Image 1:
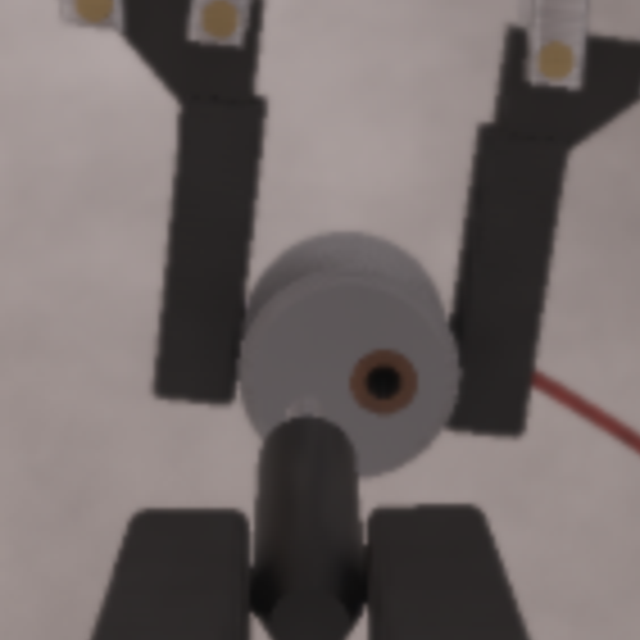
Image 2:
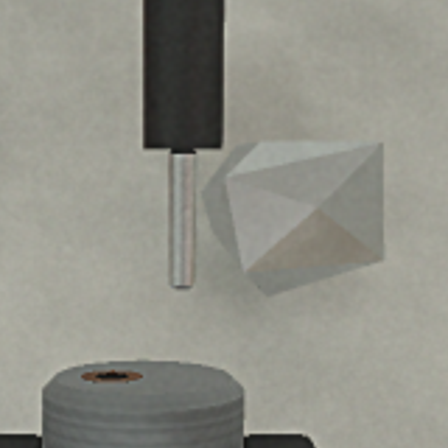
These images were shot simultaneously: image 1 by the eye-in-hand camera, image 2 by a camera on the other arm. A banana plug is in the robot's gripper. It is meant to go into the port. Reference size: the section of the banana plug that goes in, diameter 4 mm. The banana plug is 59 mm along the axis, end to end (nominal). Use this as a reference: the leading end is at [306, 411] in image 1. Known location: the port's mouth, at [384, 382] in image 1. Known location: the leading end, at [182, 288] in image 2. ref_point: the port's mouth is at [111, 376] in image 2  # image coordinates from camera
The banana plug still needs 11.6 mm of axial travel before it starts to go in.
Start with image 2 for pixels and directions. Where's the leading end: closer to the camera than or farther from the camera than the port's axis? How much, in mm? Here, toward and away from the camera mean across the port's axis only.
1.2 mm farther
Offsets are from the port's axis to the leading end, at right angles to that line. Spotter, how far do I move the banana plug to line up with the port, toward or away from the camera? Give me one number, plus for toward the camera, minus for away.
+1.2 mm
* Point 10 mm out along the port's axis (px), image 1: [387, 406]
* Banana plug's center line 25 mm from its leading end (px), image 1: [307, 485]
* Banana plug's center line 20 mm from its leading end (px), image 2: [183, 133]
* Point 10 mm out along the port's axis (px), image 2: [111, 301]
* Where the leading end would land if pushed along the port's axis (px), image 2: [181, 374]
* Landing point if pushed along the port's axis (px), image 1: [305, 382]
